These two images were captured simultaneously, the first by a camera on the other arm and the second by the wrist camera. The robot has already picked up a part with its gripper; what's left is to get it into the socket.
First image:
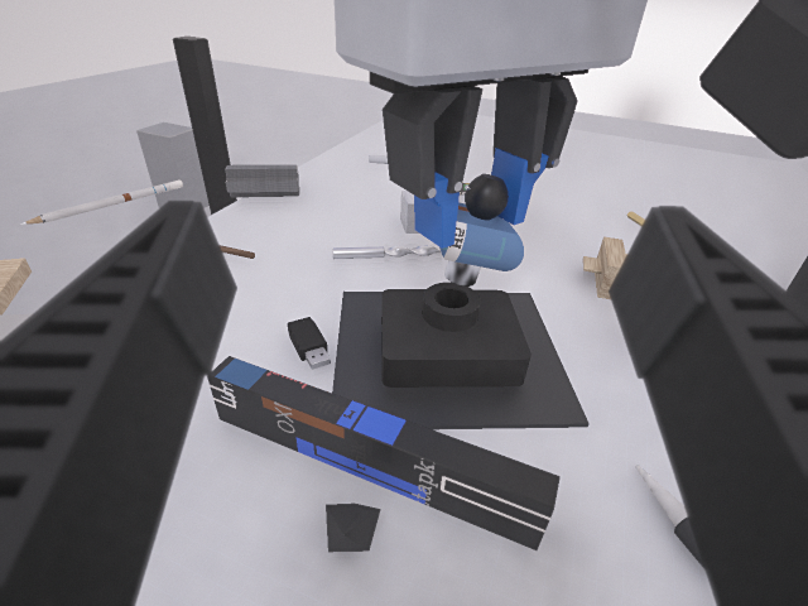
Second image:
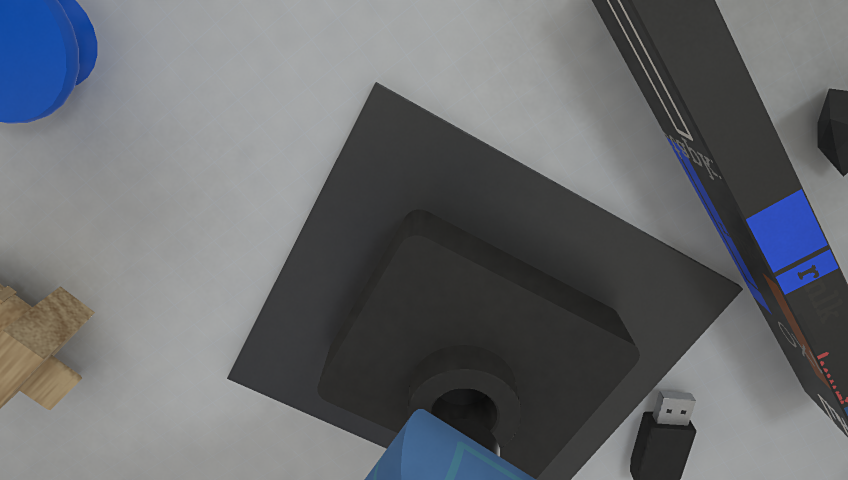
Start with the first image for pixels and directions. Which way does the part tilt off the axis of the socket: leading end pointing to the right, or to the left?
left
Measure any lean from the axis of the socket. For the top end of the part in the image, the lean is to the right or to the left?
right
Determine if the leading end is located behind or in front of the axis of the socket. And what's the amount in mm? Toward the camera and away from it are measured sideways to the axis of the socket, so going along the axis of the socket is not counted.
3 mm in front
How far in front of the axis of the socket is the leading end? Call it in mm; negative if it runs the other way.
3
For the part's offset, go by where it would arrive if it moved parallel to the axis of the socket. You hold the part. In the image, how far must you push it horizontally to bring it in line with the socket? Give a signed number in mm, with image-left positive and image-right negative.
+3 mm
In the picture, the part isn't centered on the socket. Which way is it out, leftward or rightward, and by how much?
Rightward, 3 mm
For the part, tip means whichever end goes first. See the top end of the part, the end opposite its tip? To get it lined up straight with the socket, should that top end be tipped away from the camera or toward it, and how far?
Toward the camera, 10 degrees.
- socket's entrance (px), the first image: (451, 297)
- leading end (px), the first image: (459, 278)
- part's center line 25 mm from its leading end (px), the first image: (472, 239)
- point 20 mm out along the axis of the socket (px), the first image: (455, 269)
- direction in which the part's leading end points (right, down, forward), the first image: [-0.25, 0.86, 0.45]
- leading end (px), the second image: (466, 444)
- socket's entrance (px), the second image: (464, 416)
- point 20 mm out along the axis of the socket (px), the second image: (467, 467)
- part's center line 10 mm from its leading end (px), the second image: (458, 472)
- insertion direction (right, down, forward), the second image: [0.03, -0.39, 0.92]
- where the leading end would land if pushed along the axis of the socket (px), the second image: (463, 404)
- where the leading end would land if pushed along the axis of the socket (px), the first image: (456, 301)
